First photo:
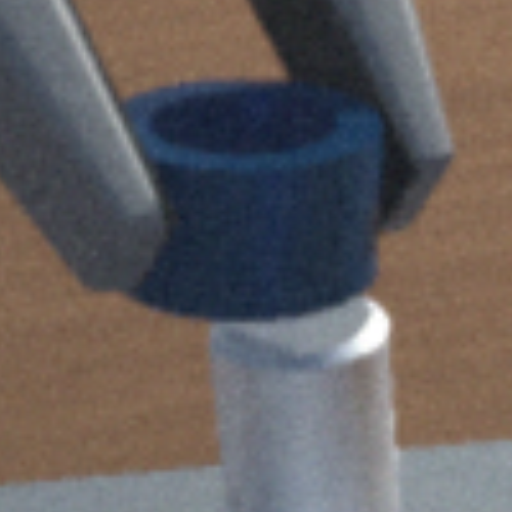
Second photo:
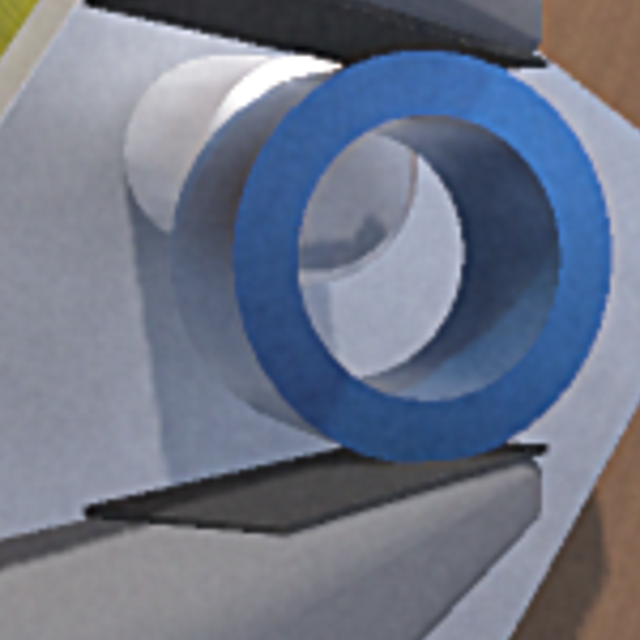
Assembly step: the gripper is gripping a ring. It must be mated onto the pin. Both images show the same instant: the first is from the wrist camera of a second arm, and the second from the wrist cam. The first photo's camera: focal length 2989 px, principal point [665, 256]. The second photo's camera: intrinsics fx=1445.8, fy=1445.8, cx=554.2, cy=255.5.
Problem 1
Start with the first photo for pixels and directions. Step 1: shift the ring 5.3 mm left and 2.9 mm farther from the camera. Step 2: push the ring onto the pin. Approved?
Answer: No. That move goes the wrong way. Tilt the ring's rear end 4.6° left and 3.9° closer to the camera, pivoting on its leading end. Move the ring 5.3 mm right and 2.9 mm farther from the camera. Then slide it straight on.
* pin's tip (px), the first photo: [297, 318]
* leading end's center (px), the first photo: [244, 270]
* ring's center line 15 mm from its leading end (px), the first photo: [243, 142]
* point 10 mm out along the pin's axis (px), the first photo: [290, 238]
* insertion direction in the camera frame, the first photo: [0.02, 0.89, 0.45]
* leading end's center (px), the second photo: [349, 253]
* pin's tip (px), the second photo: [318, 173]
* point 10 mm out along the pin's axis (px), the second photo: [362, 182]
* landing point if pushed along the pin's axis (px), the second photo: [315, 242]
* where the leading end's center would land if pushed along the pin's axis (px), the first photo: [250, 335]
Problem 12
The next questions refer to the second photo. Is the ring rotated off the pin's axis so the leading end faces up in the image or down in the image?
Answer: down
